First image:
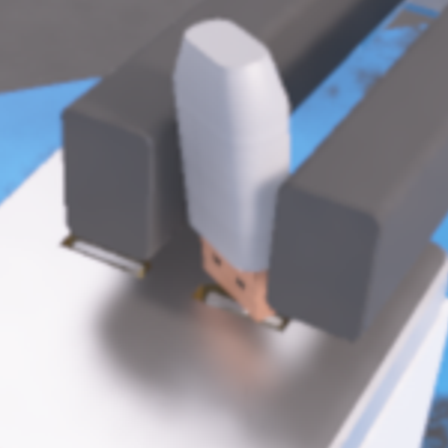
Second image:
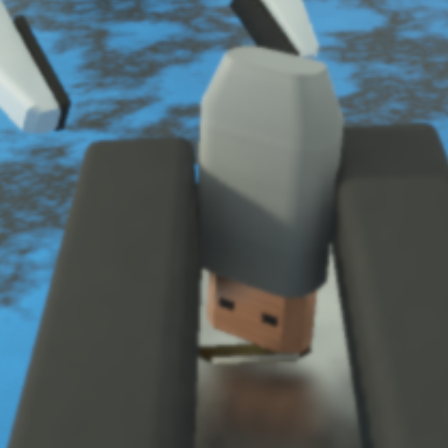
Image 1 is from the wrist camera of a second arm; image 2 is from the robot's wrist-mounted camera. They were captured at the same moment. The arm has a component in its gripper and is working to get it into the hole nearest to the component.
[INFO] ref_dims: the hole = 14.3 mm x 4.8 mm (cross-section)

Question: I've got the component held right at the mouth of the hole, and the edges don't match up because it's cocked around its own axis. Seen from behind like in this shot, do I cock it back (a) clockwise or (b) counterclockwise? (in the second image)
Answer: b

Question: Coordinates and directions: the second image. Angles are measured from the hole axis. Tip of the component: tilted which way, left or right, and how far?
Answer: 7° to the left

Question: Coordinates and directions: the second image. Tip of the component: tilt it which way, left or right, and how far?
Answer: 7° to the right

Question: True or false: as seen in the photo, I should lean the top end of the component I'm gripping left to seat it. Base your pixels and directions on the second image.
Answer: True
